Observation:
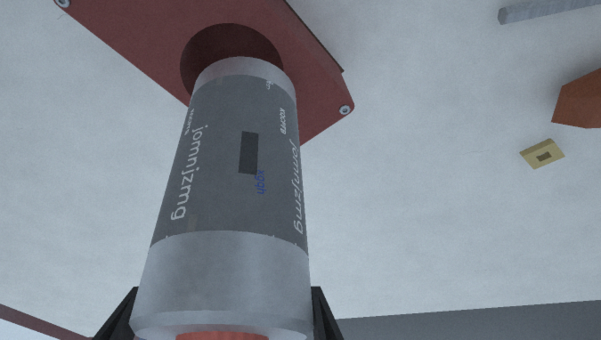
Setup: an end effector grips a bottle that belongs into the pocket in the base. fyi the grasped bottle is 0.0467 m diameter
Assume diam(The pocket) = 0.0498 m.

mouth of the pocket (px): (232, 75)
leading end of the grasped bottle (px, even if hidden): (245, 96)
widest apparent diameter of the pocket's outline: 105 px
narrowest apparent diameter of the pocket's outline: 93 px
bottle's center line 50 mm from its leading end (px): (236, 192)
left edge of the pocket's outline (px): (179, 64)
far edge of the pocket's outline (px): (225, 116)
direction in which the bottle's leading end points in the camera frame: [0.00, -0.74, 0.67]
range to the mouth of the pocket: 14.3 cm
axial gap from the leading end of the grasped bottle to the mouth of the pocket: 9.7 mm
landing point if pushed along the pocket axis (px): (246, 86)
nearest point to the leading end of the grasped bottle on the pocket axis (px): (230, 85)

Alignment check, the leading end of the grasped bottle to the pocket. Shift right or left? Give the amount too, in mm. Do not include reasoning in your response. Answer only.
left, 7.9 mm

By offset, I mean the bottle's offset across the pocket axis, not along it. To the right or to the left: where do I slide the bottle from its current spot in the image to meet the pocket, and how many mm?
To the left, 7.9 mm

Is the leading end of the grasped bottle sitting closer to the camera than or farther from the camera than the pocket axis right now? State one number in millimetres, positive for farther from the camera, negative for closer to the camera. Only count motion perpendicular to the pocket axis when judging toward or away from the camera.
4.3

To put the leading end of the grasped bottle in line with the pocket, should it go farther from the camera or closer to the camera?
closer

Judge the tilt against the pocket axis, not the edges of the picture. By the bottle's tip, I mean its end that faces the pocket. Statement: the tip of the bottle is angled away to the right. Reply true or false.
false

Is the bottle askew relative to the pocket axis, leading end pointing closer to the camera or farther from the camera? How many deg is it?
closer, 11 deg
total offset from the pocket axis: 9.0 mm
